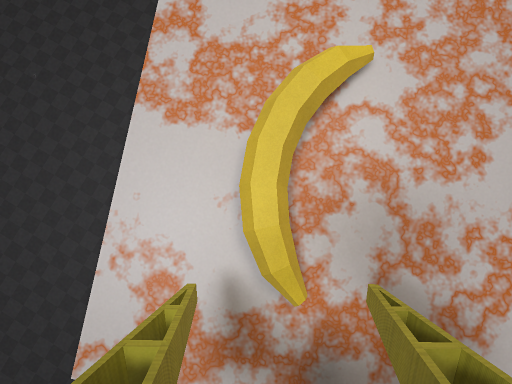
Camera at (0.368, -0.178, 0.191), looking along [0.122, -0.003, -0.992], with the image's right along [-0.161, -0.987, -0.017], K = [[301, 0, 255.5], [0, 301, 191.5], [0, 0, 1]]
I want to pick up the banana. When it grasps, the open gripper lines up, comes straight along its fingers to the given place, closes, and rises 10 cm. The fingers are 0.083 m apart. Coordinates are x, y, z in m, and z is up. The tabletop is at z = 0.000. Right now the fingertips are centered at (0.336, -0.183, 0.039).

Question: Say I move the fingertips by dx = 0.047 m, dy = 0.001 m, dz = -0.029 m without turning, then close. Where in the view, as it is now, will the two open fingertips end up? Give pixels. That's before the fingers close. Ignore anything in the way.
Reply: (194, 202) and (332, 202)

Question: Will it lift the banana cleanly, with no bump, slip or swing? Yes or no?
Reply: Yes
